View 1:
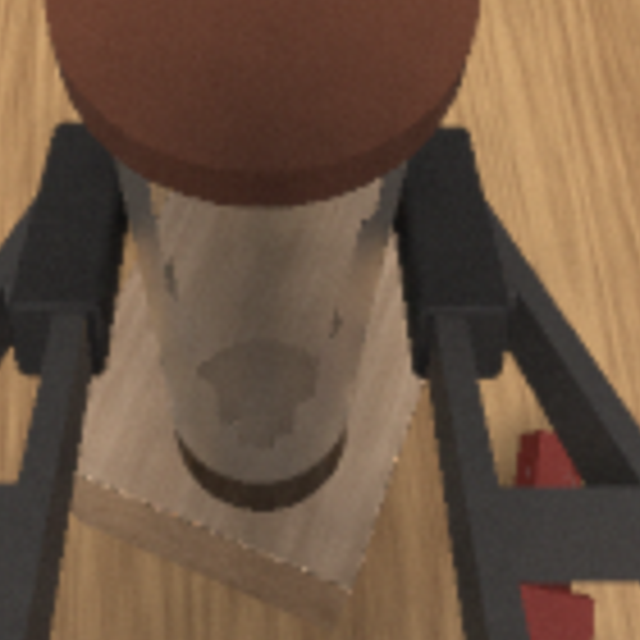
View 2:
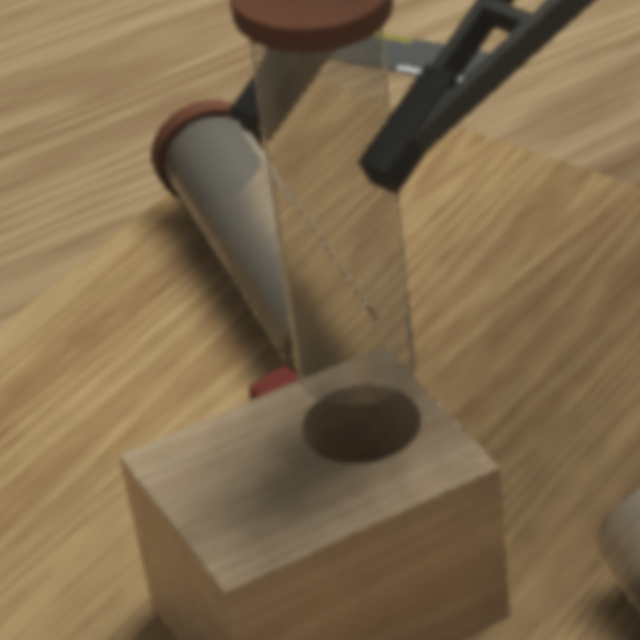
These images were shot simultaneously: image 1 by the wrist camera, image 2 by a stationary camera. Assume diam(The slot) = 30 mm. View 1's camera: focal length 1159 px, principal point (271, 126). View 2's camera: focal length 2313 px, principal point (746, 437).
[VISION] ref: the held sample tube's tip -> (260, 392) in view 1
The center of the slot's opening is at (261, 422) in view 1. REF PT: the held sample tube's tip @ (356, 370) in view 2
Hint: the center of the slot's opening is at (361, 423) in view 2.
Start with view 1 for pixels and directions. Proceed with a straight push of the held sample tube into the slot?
Yes. It's lined up and straight, so push it straight in.
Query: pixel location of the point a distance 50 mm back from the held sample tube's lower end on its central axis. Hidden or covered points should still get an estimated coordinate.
(260, 270)
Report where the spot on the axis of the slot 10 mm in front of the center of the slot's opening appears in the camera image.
(262, 405)
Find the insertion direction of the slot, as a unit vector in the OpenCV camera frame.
[-0.01, 0.50, 0.87]
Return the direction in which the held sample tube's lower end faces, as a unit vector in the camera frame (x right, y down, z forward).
[-0.01, 0.50, 0.87]
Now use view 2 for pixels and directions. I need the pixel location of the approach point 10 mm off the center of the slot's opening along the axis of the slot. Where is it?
(358, 393)
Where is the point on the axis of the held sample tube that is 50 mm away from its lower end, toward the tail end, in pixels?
(336, 206)
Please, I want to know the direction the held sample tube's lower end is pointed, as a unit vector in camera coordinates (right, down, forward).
[-0.02, 0.74, 0.67]
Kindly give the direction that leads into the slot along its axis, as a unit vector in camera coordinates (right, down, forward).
[-0.02, 0.74, 0.67]
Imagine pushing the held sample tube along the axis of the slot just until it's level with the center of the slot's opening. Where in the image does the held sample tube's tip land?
(363, 423)
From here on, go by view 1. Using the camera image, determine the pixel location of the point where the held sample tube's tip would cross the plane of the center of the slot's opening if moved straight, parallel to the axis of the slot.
(259, 423)
